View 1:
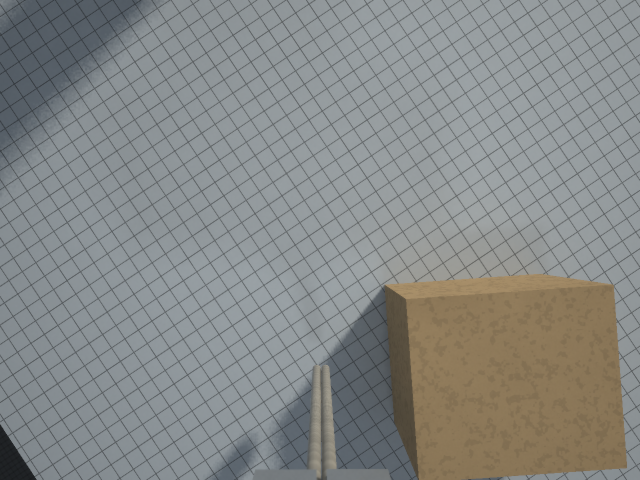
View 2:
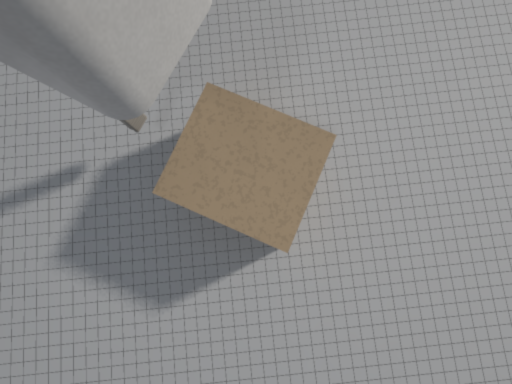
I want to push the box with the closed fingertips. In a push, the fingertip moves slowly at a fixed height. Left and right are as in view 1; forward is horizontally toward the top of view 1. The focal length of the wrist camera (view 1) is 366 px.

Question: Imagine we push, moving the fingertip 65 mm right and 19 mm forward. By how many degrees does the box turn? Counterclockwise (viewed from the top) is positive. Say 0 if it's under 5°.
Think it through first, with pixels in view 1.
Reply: The push goes from [321, 378] to [471, 334].
In view 1, it goes mostly right.
The center of mass is at [488, 363]. Projected to the push's height, it's at [494, 367].
The push's line passes above the center of mass.
Pushing right, above the center of mass, turns it clockwise.
Answer: -16
